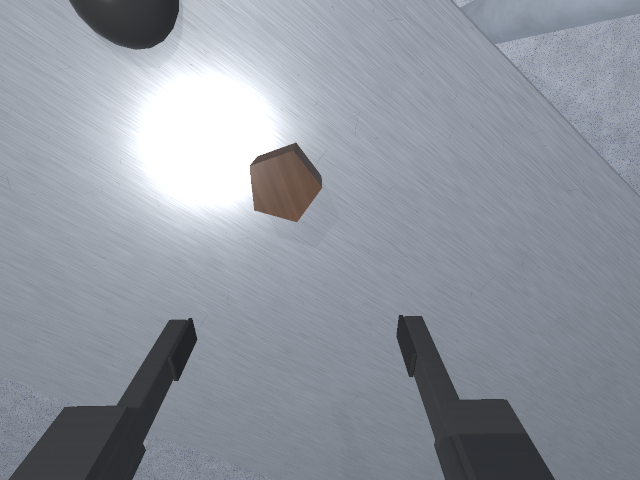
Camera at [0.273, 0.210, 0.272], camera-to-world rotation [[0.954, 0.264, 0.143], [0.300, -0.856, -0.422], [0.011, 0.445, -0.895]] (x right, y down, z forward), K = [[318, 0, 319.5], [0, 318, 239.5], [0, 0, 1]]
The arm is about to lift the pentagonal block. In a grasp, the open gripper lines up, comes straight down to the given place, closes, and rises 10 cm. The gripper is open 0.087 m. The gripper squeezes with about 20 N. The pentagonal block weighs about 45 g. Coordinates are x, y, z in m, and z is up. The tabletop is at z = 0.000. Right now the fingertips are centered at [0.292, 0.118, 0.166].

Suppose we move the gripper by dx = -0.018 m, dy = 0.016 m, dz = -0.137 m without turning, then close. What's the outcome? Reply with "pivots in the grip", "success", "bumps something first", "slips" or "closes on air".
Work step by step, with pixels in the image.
Open fingertips: [234, 187] and [345, 186]
Their height above the table: 0.029 m
Way in: clear.
The fingers overlap it by 0.006 m from their tips.
Width at the pads: 0.053 m
Once gripped, the pads press on it head-on.
Weight: about 45 g
Center of mass: [285, 182], 0.003 m horizontally from the middle of where it's gripped
The pads can hold that.
Answer: success

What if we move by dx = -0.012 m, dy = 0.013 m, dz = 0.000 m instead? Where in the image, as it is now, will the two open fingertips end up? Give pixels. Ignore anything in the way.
[170, 298] and [384, 295]

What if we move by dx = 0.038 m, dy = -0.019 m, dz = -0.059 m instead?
[283, 299] and [419, 297]

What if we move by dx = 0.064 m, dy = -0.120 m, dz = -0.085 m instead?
[285, 380] and [387, 378]

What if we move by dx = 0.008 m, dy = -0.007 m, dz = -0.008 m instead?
[216, 332] and [403, 329]

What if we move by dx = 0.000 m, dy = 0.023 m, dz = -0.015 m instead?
[214, 265] and [410, 262]

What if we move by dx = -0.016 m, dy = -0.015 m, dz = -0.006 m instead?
[161, 336] and [350, 332]

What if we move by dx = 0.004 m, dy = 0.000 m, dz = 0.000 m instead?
[205, 330] and [406, 327]

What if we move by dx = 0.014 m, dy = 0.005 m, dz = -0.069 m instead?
[256, 250] and [395, 248]
